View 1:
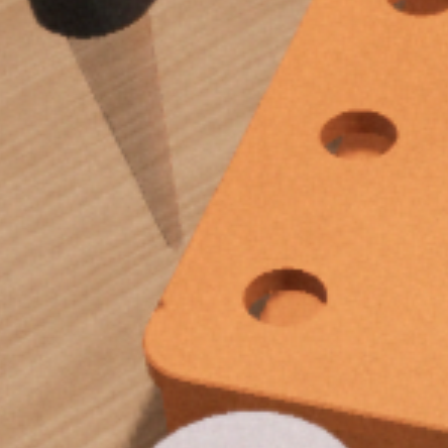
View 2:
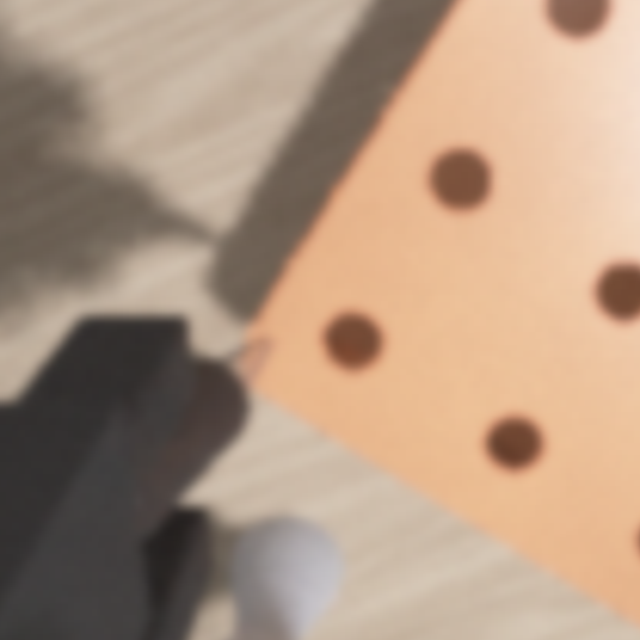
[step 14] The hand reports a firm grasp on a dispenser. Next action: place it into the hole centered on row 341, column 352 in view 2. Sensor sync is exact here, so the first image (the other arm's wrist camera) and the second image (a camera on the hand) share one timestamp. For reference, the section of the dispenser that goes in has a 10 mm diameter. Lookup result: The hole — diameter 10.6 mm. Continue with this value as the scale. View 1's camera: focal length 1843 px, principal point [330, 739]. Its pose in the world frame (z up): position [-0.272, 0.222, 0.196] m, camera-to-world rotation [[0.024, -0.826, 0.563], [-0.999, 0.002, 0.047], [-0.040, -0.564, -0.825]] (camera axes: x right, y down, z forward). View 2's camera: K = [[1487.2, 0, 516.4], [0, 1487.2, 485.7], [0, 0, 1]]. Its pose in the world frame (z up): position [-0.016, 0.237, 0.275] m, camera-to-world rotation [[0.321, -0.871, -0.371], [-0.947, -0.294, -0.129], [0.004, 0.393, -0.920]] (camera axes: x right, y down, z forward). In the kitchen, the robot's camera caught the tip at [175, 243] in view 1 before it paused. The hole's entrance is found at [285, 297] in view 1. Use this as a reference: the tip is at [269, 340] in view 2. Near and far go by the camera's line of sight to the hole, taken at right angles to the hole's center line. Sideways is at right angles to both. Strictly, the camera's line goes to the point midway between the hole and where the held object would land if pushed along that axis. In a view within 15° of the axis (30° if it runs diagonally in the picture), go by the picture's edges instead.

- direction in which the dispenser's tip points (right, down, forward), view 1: [0.18, 0.56, 0.81]
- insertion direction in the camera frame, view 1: [0.04, 0.56, 0.82]
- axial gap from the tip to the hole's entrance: 9.5 mm
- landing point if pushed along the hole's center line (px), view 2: [278, 323]
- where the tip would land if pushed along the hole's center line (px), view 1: [184, 303]
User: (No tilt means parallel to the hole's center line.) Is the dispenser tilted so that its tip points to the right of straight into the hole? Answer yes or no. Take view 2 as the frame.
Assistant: yes
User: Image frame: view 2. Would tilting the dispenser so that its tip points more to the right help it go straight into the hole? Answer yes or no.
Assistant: no
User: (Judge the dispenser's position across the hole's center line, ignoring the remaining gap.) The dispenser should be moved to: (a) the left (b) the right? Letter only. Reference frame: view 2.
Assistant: b
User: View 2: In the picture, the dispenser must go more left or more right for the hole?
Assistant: More right
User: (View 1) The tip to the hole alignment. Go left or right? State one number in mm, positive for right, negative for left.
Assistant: +12.7
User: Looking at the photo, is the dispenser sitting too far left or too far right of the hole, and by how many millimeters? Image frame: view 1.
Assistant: Too far left, 12.7 mm
